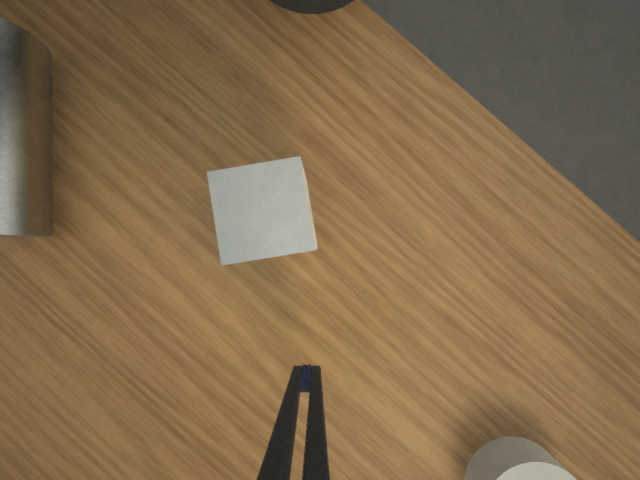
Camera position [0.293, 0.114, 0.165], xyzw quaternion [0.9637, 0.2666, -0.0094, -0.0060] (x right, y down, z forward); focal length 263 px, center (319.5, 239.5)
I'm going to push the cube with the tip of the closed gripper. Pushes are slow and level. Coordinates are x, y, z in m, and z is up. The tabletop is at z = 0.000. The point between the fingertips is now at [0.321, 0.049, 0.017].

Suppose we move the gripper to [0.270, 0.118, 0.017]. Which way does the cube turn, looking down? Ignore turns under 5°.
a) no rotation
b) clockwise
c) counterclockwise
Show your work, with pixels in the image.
The push goes from [307, 369] to [293, 218].
In the image, it goes mostly up.
The center of mass is at [270, 215].
The push's line passes right of the center of mass.
Pushing up, right of the center of mass, turns it counterclockwise.
Answer: c
